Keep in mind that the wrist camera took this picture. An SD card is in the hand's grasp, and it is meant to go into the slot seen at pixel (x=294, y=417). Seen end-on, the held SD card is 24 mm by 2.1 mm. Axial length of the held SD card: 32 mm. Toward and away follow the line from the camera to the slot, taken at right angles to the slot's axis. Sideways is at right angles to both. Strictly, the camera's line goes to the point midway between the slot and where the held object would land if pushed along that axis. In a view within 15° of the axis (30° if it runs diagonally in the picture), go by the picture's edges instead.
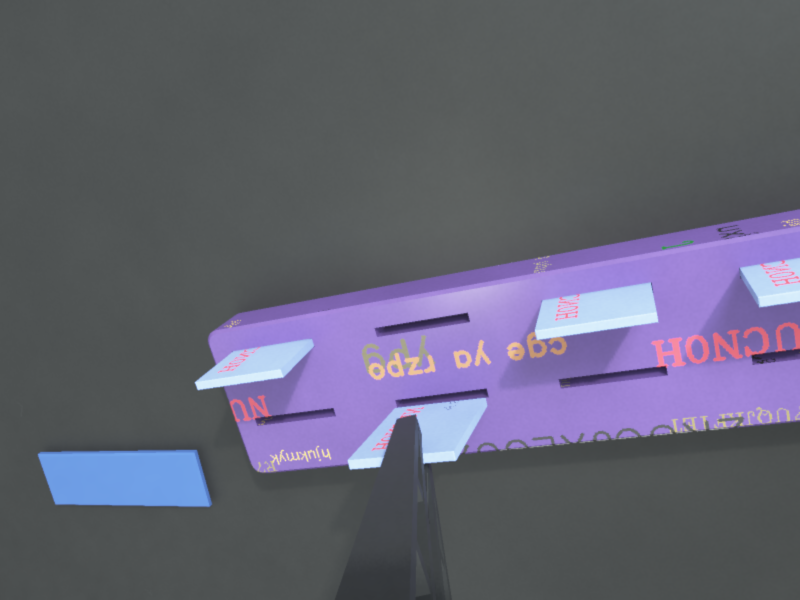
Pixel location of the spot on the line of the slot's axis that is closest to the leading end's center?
[291, 420]
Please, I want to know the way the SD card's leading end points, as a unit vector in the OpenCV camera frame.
[0.31, -0.21, 0.93]
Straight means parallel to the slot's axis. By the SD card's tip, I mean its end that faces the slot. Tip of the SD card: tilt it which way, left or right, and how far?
6° to the left
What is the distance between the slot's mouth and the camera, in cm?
19.7 cm
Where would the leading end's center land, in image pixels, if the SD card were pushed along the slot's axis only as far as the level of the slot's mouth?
[442, 402]
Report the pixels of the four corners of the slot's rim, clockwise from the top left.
[254, 417], [333, 407], [336, 416], [257, 425]
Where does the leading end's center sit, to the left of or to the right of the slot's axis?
right
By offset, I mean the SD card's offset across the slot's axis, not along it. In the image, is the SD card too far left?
No
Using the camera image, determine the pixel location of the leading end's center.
[440, 406]
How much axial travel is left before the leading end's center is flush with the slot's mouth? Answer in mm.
2.1 mm
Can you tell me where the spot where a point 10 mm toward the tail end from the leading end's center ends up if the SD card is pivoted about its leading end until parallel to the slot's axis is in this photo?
[431, 426]
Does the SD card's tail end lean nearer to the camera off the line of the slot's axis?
yes
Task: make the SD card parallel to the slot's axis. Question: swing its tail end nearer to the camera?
no
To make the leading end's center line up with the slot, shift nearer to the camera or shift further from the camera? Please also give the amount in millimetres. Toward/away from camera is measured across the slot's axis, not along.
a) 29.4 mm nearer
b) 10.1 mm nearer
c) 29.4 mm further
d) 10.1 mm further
c
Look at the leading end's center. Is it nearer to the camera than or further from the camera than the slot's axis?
nearer
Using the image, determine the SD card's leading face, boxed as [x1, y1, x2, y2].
[395, 397, 487, 415]
